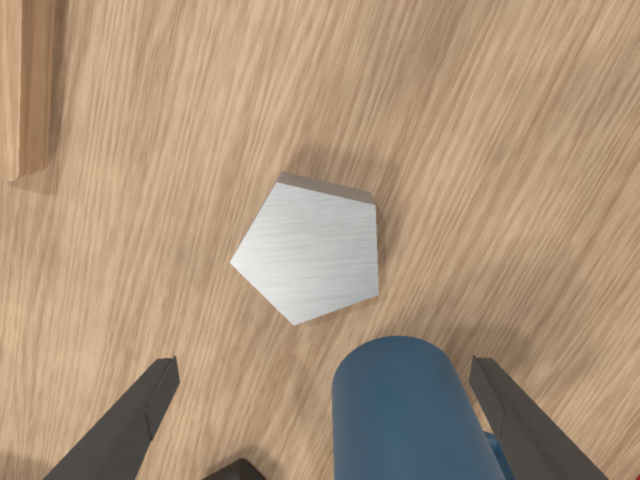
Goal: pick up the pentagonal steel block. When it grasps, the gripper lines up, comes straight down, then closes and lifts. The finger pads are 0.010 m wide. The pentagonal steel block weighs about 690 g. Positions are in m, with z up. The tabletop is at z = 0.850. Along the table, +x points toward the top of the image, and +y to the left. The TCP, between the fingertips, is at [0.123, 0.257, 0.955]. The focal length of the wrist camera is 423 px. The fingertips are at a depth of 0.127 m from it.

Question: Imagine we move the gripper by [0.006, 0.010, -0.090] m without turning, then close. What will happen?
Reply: It's held firmly, and lifts cleanly.

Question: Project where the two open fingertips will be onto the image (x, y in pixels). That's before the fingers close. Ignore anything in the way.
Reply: [214, 242] and [391, 242]

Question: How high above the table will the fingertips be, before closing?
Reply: 0.014 m
